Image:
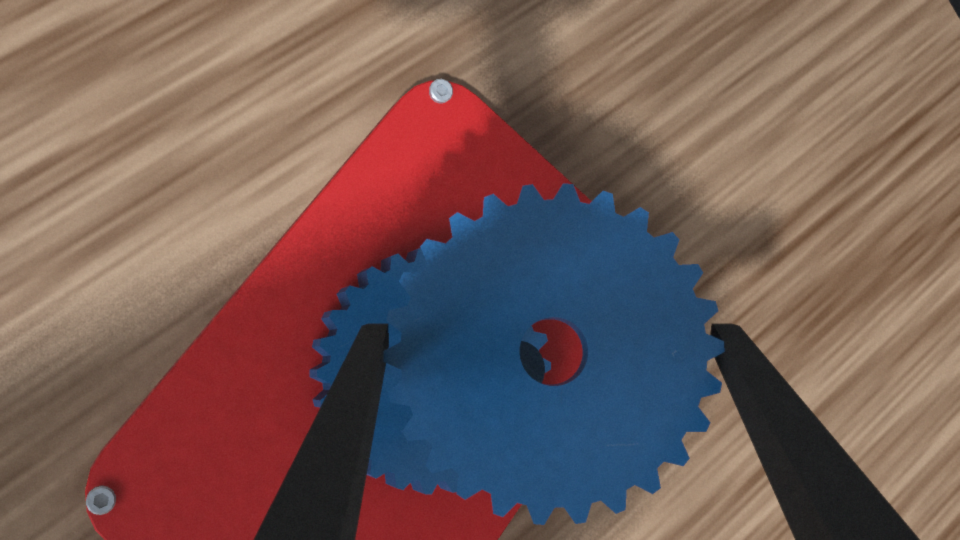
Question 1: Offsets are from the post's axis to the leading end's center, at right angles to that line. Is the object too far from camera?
Yes
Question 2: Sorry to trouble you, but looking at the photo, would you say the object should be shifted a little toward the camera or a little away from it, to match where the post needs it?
toward
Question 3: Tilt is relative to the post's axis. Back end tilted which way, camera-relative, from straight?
Toward the camera.
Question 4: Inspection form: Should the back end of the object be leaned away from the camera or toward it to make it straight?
The back end should be leaned 21° away from the camera.
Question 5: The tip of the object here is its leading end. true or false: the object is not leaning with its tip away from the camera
false
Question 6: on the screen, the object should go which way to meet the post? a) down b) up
a
